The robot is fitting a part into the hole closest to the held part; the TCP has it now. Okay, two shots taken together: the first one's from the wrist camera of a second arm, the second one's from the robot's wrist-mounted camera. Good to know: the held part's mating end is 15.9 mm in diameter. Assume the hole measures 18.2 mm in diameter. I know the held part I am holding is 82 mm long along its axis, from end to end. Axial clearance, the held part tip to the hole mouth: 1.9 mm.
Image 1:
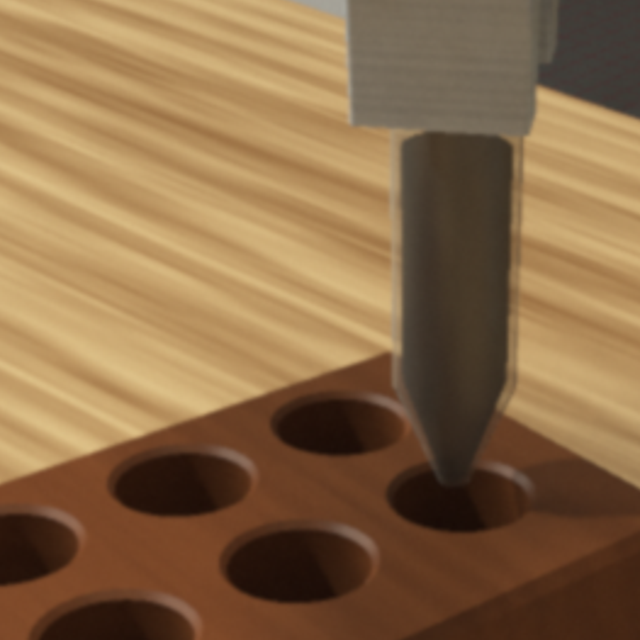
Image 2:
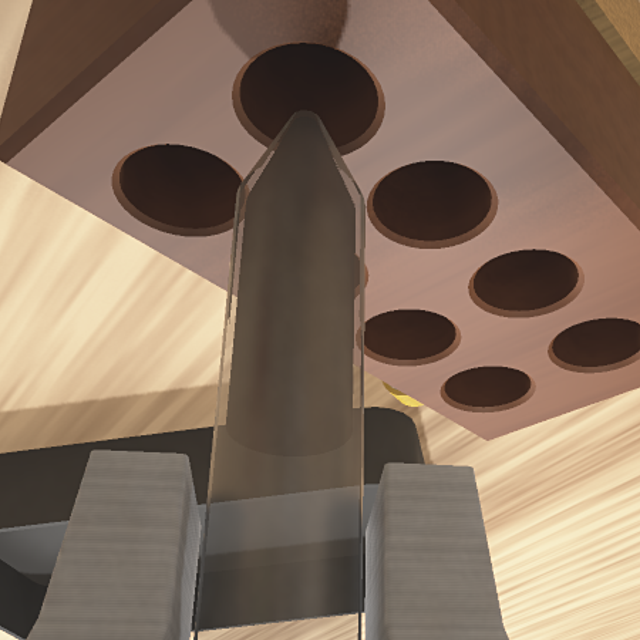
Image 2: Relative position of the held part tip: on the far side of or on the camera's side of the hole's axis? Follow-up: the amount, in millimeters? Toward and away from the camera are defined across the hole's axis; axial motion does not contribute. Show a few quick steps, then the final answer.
Image 2: tip at (305, 121), hole at (309, 105)
Image 1: tip at (453, 479), hole at (461, 494)
Let g be the gap along the axis, d the offset away from image 2's camera, and s the offset to the right in image 2
s ≈ -0.3 mm
In image 2 it looks 2.1 mm out along the axis: 0.69 g + 0.73 d = 2.1
In image 1 it looks -1.0 mm across the axis (right is positive): -0.99 d - 0.12 s = -1.0
Solving: g = 1.9 mm, d = 1.0 mm
Answer: 1.0 mm to the far side
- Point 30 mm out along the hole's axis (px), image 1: (463, 283)
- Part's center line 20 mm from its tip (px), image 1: (455, 341)
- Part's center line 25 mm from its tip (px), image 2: (297, 276)
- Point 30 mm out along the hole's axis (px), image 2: (299, 293)
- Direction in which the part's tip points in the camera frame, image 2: [-0.02, -0.88, 0.47]
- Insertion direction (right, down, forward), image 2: [-0.02, -0.88, 0.47]
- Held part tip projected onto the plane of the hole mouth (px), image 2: (306, 111)
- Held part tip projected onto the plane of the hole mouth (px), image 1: (453, 492)
